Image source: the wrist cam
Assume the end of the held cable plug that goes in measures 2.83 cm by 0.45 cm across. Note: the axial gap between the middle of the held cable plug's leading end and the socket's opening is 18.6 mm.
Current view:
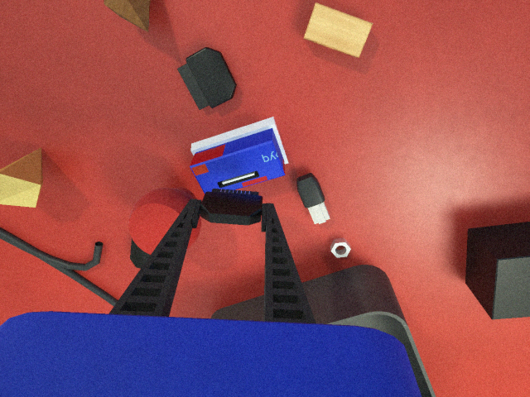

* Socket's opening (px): [238, 179]
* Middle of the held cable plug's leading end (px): [235, 193]
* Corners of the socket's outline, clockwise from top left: [216, 182], [257, 170], [259, 176], [219, 188]
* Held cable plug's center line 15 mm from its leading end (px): [232, 205]
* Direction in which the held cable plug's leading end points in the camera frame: [0.04, -0.50, 0.86]
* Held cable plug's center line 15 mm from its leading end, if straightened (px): [233, 207]
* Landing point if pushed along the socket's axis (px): [238, 177]
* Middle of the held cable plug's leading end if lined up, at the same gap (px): [235, 195]

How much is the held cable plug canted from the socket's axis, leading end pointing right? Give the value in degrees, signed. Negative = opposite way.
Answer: 2

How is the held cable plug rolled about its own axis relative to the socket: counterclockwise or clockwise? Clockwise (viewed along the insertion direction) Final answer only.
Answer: Clockwise

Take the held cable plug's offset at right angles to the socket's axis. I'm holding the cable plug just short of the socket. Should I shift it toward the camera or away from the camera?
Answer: I should shift it away from the camera.

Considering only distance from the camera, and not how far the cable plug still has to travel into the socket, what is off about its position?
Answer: It is too close to the camera

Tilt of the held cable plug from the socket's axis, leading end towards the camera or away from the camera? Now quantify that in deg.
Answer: 4° away

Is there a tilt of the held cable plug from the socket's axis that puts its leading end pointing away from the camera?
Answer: Yes
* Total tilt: 5°
